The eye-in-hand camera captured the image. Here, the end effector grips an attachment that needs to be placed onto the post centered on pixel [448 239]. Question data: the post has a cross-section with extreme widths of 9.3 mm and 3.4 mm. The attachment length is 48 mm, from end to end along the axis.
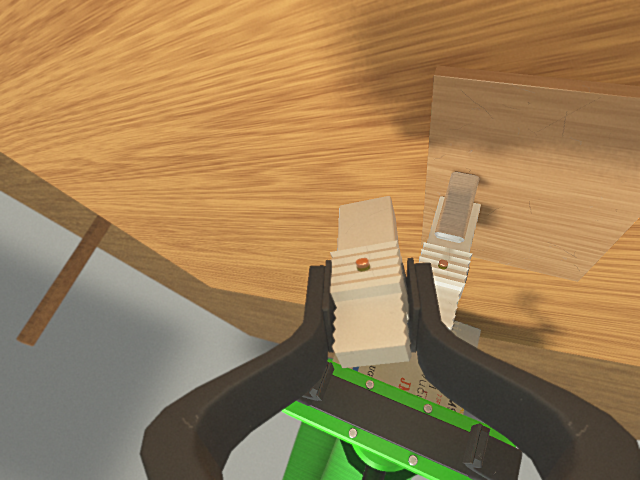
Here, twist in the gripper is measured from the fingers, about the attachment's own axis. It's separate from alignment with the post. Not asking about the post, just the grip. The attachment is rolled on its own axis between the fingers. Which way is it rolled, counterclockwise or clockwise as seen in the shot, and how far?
Counterclockwise, 11.2°
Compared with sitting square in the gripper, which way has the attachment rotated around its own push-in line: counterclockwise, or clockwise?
It has rotated counterclockwise, by 11.2 degrees.
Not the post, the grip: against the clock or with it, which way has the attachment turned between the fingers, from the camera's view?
against
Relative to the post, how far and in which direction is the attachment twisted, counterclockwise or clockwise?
It's twisted 11.2° counterclockwise.
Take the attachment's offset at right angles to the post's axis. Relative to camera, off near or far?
Near
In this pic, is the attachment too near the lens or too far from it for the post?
Too near
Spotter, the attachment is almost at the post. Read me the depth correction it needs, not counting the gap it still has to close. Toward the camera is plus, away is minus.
-14.1 mm
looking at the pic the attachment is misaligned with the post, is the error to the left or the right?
to the left
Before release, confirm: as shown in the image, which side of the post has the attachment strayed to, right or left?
Left
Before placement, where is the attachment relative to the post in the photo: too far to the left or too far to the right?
It's too far to the left.
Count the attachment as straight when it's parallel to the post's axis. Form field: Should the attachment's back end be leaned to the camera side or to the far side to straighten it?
The back end should be leaned 23.7° to the far side.
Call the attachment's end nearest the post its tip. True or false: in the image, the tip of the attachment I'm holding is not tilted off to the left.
False
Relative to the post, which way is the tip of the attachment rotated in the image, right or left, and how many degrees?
Left, 16.0 degrees
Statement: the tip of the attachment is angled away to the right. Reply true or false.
false
